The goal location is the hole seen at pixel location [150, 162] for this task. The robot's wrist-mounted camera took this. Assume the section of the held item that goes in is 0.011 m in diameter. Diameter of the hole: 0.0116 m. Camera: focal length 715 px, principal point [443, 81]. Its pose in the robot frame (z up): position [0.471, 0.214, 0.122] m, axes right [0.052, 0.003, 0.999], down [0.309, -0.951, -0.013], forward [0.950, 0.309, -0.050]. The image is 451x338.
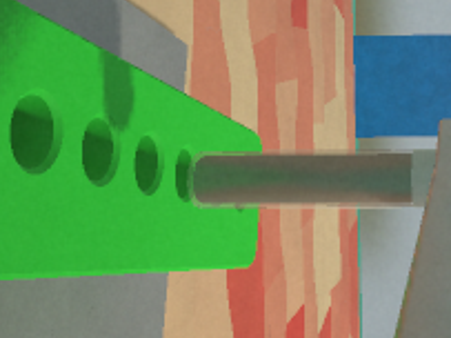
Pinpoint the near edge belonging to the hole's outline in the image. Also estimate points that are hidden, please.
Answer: [137, 162]

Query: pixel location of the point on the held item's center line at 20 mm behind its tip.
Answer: [299, 178]

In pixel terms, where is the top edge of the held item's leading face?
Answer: [198, 154]

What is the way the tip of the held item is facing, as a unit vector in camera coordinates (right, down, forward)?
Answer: [-1.00, 0.01, 0.05]

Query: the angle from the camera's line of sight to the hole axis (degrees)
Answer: 65

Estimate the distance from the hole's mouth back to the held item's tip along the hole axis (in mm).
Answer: 14

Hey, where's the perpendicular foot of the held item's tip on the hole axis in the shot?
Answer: [217, 162]

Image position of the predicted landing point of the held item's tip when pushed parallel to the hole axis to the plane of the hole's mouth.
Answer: [125, 180]

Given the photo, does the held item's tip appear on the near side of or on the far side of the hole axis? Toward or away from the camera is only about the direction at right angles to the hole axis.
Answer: near side

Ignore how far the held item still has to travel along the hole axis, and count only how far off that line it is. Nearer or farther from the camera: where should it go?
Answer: farther

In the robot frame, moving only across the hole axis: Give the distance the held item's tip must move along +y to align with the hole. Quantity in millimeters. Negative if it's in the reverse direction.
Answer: 5

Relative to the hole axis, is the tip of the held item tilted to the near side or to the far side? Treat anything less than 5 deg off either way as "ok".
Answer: ok

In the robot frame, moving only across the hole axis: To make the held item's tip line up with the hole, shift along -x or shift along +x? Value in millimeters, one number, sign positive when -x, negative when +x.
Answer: -9

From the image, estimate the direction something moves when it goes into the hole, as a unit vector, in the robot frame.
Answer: [0.00, 0.00, -1.00]

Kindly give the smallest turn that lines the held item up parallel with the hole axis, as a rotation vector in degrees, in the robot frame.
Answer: [0, 0, 0]

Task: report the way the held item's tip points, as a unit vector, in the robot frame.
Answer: [0.00, 0.00, -1.00]
